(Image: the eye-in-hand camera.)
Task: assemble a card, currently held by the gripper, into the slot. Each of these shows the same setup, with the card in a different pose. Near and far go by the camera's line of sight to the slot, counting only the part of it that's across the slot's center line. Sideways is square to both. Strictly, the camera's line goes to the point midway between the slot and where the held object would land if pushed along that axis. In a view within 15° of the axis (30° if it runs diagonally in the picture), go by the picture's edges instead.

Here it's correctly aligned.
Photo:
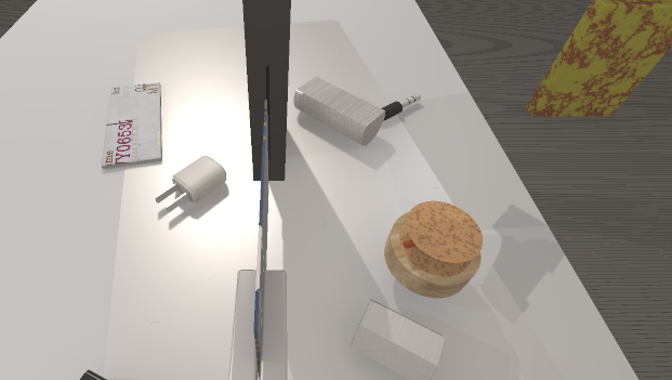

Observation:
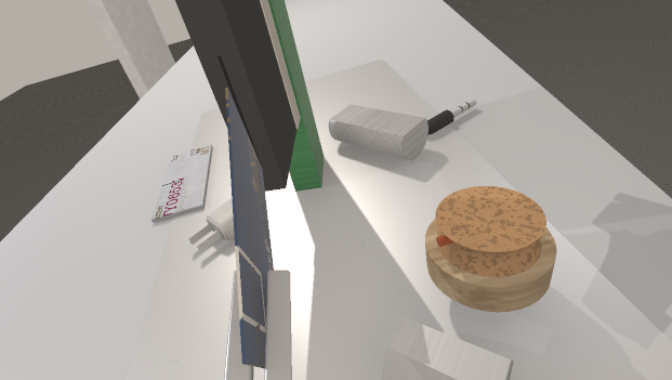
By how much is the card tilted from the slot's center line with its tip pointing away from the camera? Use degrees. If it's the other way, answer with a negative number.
-16

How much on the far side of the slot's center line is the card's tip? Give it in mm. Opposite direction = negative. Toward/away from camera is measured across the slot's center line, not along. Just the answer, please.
-4.8
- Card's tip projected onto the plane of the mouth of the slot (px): [255, 111]
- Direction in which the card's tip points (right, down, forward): [-0.12, -0.86, 0.49]

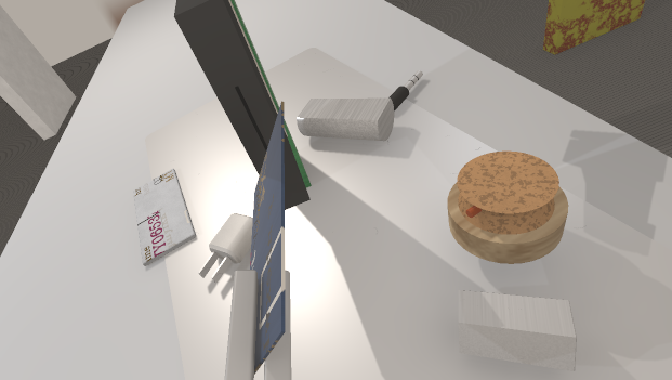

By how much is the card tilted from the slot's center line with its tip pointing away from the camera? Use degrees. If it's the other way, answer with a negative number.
-8

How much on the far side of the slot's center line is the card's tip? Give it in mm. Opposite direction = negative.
2.3
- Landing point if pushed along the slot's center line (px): [265, 144]
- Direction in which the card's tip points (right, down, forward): [0.00, -0.76, 0.65]

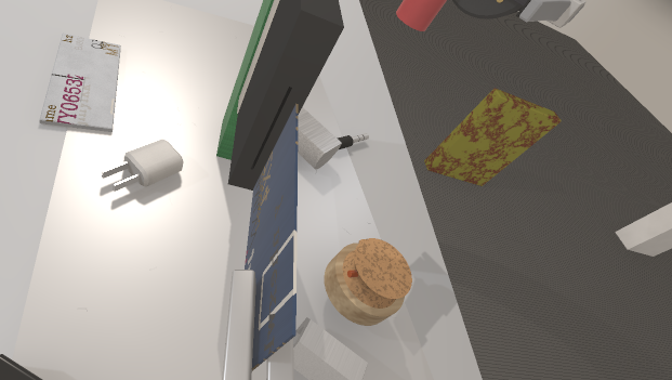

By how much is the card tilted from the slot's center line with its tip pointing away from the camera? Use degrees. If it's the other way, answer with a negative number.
0

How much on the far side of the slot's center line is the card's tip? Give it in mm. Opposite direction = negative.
-6.9
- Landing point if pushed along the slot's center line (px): [274, 121]
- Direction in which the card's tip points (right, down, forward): [0.03, -0.76, 0.65]

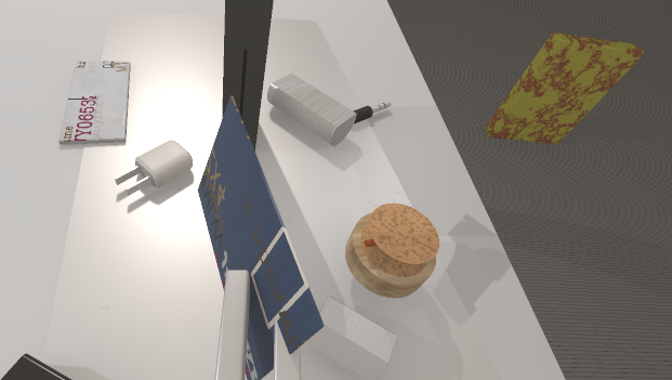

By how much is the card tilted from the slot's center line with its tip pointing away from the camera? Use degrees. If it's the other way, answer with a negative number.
-1

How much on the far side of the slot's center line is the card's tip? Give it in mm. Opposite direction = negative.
3.0
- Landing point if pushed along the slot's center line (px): [220, 105]
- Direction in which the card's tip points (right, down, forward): [-0.33, -0.77, 0.54]

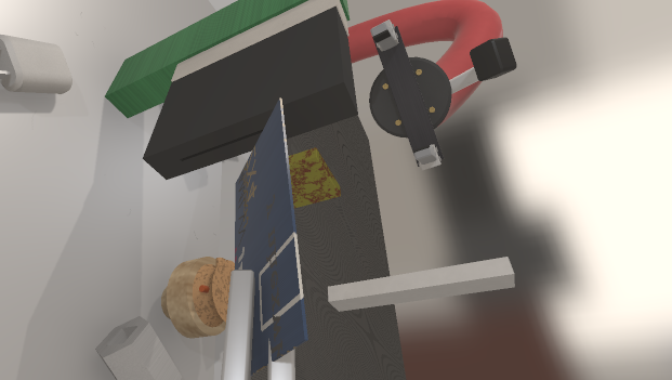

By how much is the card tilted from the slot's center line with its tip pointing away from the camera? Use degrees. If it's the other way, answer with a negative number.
-1

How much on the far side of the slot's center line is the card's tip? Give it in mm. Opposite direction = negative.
-10.8
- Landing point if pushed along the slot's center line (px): [257, 130]
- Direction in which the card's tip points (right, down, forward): [-0.07, -0.80, 0.60]

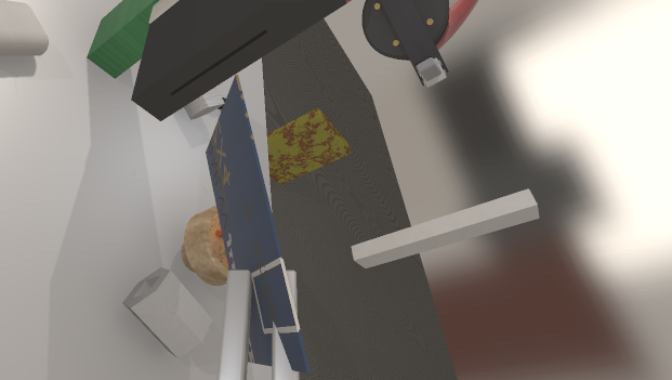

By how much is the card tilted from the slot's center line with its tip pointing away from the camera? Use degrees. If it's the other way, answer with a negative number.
-15

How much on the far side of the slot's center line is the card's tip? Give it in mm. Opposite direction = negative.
-2.9
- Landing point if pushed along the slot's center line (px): [221, 60]
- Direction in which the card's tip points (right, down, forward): [-0.24, -0.93, 0.28]

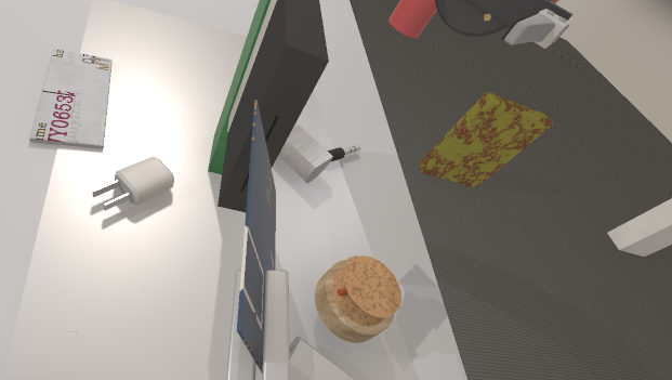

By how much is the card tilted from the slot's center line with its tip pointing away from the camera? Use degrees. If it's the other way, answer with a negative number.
0

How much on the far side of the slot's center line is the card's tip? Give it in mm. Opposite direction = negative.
-16.0
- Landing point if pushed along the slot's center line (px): [267, 133]
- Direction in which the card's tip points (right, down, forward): [0.00, -0.76, 0.65]
